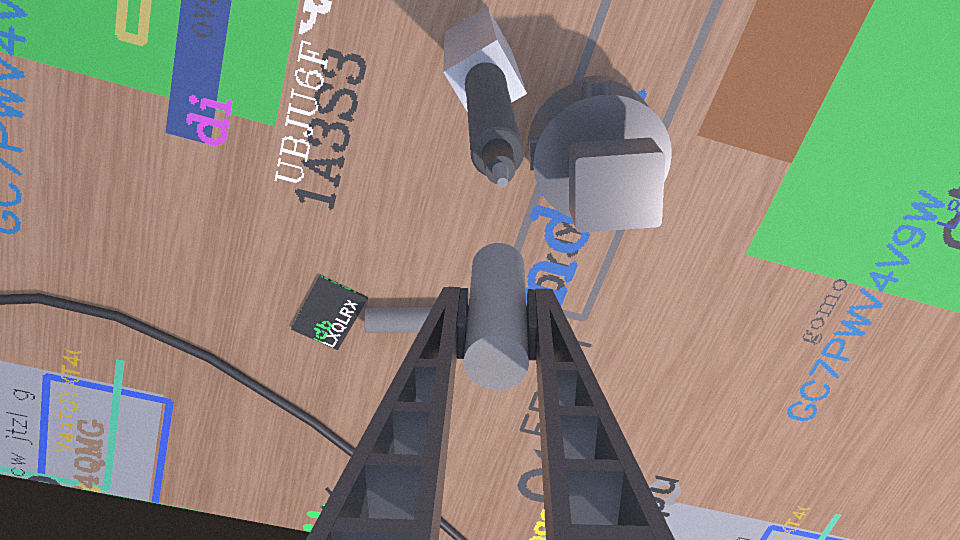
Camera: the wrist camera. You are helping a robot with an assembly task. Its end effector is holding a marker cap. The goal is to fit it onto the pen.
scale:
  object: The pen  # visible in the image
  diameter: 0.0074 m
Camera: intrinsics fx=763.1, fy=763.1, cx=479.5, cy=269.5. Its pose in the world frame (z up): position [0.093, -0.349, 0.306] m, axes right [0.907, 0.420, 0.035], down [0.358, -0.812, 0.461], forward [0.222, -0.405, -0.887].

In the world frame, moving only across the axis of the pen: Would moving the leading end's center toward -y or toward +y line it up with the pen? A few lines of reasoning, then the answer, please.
Move to the right ≈ 3.5 mm, along [0.84, 0.55, 0.00]
Move away from the viewer ≈ -19.1 mm, along [0.55, -0.84, 0.00]
y: 3.5 × 0.55 + -19.1 × -0.84 = 18.0 mm
=> +y
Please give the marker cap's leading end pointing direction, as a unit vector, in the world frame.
[0.06, 0.03, -1.00]
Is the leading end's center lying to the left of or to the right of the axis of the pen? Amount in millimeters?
3.5 mm left
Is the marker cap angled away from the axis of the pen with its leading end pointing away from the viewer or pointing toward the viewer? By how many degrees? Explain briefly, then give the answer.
If it were straight, the marker cap would be seen about 27° from end-on
It's seen about 27° from end-on
Its tail end leans 27 - 27 = 0°
=> 0°
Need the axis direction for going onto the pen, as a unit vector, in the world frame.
[0.00, 0.00, -1.00]
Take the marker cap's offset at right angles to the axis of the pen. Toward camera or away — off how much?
19.1 mm away from the camera.
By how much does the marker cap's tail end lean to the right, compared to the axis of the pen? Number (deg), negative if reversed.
-4
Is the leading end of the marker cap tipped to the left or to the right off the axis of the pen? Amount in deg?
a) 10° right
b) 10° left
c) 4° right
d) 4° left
c
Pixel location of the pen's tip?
[502, 182]
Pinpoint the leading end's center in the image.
[498, 265]
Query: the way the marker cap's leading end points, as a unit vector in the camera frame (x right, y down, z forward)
[0.03, -0.46, 0.89]
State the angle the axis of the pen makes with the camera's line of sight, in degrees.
21
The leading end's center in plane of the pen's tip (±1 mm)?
Yes
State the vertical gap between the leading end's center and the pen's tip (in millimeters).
0.9
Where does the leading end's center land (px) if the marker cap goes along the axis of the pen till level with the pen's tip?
[498, 264]
